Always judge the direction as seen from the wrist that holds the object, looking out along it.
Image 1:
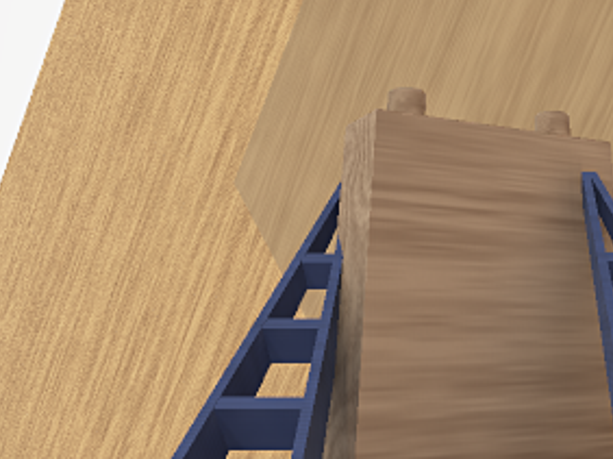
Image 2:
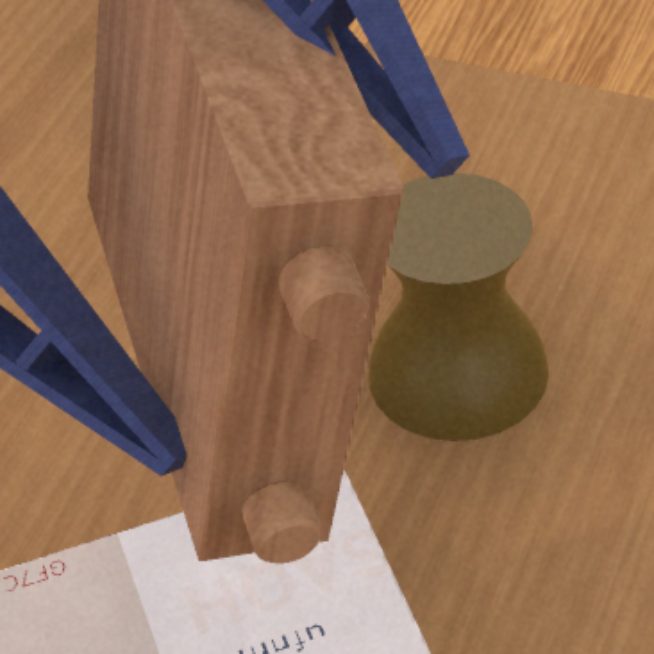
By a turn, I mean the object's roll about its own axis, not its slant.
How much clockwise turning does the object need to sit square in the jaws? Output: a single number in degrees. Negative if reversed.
-31
